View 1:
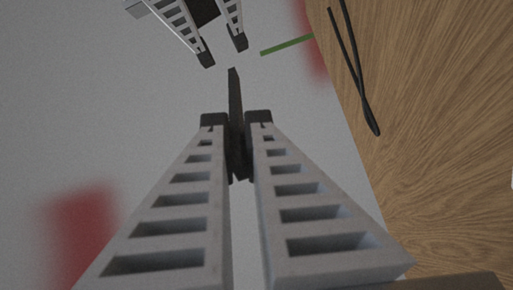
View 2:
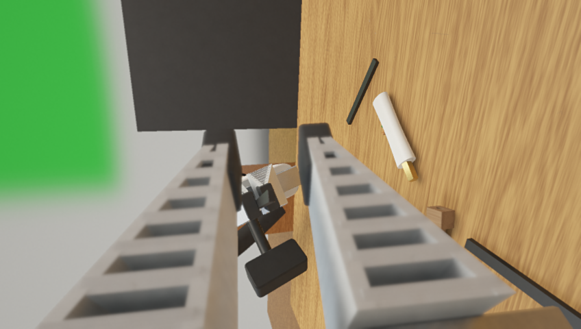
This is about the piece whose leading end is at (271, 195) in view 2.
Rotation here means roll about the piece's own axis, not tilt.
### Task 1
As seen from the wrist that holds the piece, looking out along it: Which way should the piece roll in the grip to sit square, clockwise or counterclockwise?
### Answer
clockwise
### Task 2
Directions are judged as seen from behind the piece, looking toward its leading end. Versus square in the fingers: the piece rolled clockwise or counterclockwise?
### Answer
counterclockwise
